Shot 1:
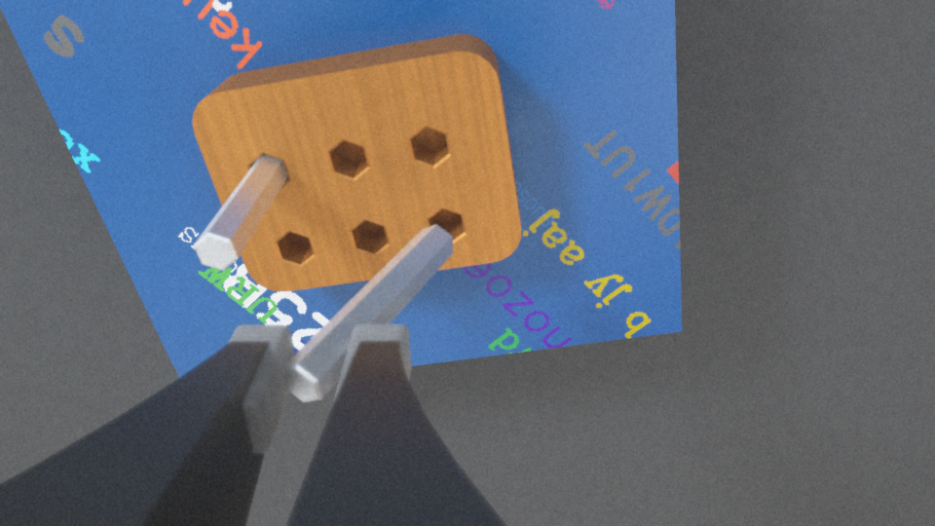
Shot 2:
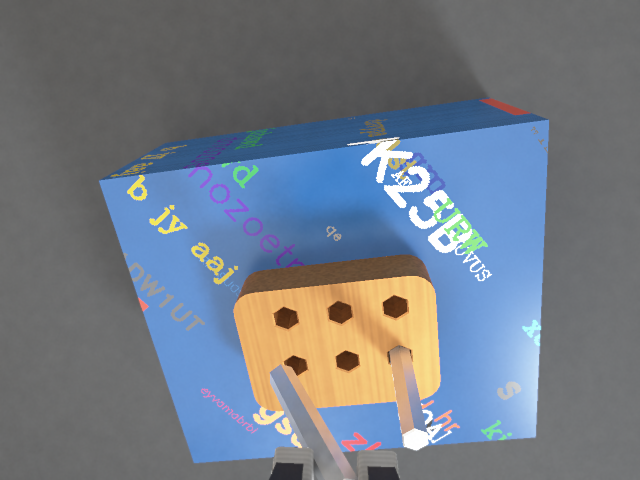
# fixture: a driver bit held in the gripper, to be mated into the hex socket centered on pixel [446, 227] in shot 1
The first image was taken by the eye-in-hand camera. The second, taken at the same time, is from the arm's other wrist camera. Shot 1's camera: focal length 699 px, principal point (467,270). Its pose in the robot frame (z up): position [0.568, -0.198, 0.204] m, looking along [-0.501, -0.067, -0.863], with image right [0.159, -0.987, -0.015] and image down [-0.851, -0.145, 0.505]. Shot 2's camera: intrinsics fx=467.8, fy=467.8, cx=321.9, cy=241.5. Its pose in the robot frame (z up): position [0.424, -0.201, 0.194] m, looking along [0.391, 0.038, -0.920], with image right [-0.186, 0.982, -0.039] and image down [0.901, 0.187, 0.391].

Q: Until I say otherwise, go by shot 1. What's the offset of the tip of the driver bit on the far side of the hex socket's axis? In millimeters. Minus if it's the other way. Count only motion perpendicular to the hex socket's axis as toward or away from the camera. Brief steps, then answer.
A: Shot 1: tip at (438,240), hex socket at (446,227)
Shot 2: tip at (280,374), hex socket at (285,319)
Let g be the gap along the axis, d the offset away from shot 1's camera, and s the offset to the right in shot 1
s ≈ -1.2 mm
In shot 1 it looks 2.5 mm out along the axis: 0.45 g + 0.89 d + 0.01 s = 2.5
In shot 2 it looks 14.8 mm out along the axis: 0.55 g - 0.84 d + 0.06 s = 14.8
Solving: g = 17.7 mm, d = -6.1 mm
=> -6.1
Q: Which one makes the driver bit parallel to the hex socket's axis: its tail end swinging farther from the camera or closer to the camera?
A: Closer
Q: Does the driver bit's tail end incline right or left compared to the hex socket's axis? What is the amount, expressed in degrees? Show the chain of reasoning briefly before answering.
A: Tip at (438,240)
30 mm back along its center line: (347,335)
If it were straight, that would be at (428,336)
The difference has a component of 82.3 px left
At about 6.77 px/mm, that's 82.3 / 6.77 = 12.2 mm
Its tail end leans asin(12.2 / 30) = 24° that way, so its tip points right
=> Left, 24°
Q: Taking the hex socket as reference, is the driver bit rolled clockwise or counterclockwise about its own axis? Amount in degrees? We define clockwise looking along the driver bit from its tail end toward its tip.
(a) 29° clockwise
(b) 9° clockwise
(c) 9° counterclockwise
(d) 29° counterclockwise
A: b
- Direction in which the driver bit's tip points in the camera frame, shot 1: [0.43, -0.51, 0.74]
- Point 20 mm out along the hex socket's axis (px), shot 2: (277,360)
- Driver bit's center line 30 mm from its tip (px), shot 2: (322,451)
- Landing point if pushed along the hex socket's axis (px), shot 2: (287,336)
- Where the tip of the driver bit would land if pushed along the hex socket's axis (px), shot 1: (443,199)
